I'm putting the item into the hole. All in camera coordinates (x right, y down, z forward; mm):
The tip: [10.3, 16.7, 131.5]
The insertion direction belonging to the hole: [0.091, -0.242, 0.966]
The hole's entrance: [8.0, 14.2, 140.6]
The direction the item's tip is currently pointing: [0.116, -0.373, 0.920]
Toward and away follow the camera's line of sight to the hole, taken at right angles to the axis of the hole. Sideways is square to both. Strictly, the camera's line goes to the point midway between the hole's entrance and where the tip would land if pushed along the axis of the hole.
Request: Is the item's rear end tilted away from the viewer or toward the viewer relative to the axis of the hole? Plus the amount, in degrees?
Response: Away, 8 degrees
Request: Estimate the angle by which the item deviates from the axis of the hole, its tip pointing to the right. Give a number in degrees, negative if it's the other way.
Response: 1
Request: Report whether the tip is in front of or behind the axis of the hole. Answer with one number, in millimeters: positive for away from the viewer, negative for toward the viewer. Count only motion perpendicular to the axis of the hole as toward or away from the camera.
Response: 0.0
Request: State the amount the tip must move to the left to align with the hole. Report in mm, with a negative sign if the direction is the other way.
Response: 3.2
